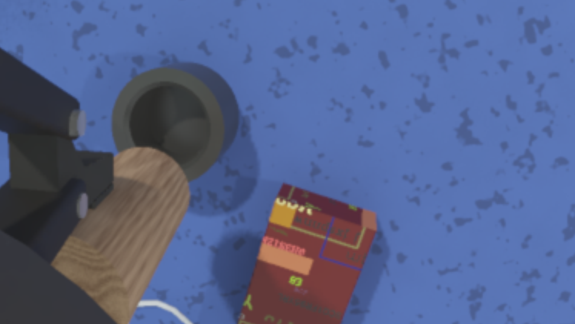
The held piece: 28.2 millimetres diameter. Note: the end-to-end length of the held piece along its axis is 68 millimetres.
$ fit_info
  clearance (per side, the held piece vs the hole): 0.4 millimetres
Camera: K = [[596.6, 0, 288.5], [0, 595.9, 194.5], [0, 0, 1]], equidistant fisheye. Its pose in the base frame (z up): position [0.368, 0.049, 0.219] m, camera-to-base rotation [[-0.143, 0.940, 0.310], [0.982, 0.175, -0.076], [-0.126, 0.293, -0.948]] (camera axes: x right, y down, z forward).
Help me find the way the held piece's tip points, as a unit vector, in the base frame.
[0.00, -0.11, -0.99]
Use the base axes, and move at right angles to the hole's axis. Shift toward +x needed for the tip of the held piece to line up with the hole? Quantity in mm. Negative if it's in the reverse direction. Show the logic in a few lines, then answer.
Move to the right ≈ -3.5 mm, along [-0.14, 0.99, 0.00]
Move toward the bottom of the picture ≈ -13.4 mm, along [0.99, 0.14, 0.00]
x: -3.5 × -0.14 + -13.4 × 0.99 = -12.8 mm
Final answer: -12.8
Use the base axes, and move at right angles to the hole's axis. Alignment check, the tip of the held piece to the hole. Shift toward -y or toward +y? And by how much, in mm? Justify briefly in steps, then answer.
Move to the right ≈ -3.5 mm, along [-0.14, 0.99, 0.00]
Move toward the bottom of the picture ≈ -13.4 mm, along [0.99, 0.14, 0.00]
y: -3.5 × 0.99 + -13.4 × 0.14 = -5.3 mm
Final answer: 5.3 mm -y
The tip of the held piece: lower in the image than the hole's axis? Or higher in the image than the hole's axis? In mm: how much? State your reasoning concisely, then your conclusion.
Tip at [144, 192], hole at [165, 127]
Gap along the axis ≈ 33.4 mm
Pushed straight in, it lands at [177, 165]
Its miss has a component of 37.4 px toward the bottom of the picture
Scale that way ≈ 2.79 px/mm
Offset = 37.4 / 2.79 = 13.4 mm
Final answer: 13.4 mm lower
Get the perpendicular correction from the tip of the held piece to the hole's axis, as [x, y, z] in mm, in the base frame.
[-12.8, -5.4, 0.0]
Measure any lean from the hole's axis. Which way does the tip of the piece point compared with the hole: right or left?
Left
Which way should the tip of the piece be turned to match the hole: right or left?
Right
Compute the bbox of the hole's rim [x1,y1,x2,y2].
[127, 86, 205, 167]
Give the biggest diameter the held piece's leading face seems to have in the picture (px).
93
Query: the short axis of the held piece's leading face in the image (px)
85
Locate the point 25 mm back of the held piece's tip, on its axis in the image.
[120, 221]
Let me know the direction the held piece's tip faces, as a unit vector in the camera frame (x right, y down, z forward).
[0.02, -0.31, 0.95]
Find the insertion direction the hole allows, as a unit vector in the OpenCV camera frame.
[0.13, -0.29, 0.95]
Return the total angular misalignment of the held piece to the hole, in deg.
6
